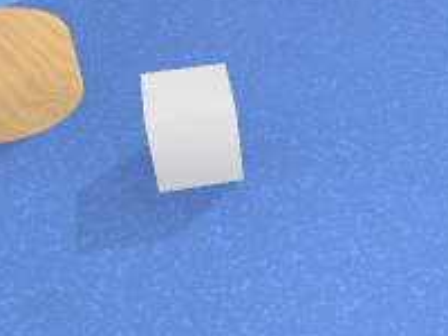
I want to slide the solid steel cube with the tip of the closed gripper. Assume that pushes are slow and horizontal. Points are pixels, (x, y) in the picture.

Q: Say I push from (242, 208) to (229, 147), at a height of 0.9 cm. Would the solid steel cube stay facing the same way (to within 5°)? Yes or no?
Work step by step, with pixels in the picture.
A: In the picture, it goes mostly up.
The center of mass is at (192, 127). Projected to the push's height, it's at (194, 142).
The push's line passes right of the center of mass.
Pushing up, right of the center of mass, turns it counterclockwise.
Answer: No
